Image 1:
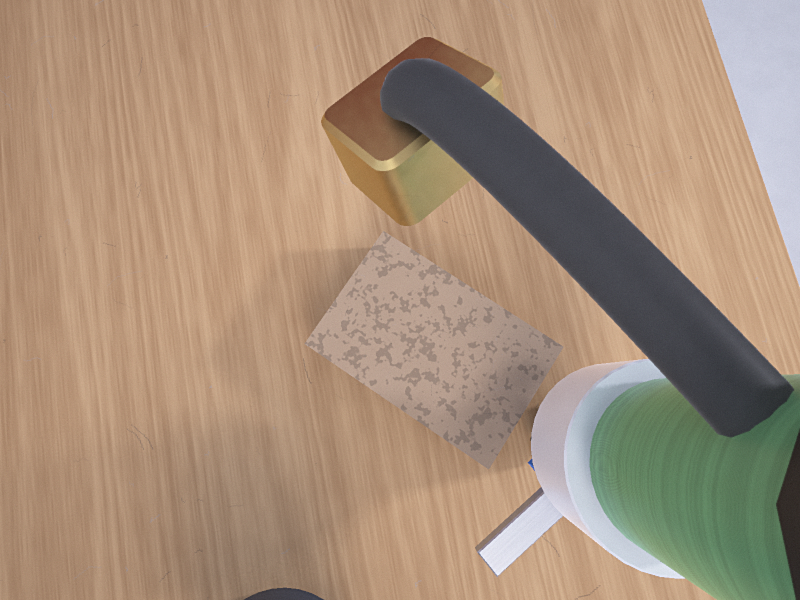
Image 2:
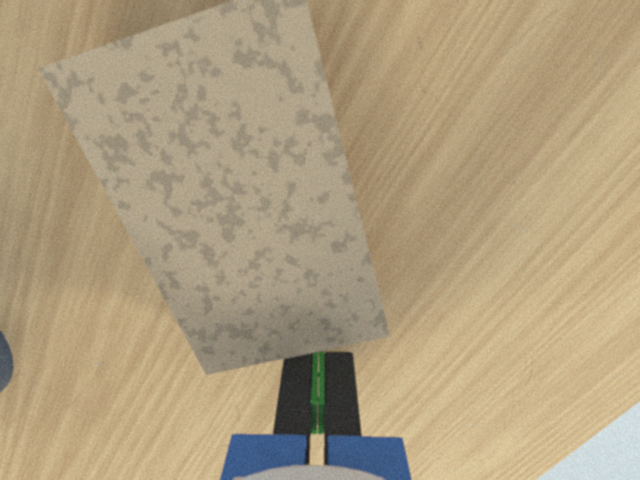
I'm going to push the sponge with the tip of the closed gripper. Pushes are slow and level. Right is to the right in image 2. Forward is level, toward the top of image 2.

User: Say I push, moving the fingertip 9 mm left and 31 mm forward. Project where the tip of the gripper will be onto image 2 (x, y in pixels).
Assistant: (293, 298)

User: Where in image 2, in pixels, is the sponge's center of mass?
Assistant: (251, 207)

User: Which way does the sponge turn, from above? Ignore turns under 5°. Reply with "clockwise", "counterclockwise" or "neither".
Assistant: neither

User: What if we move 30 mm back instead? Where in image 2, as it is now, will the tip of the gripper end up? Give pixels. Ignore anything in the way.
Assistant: (318, 418)
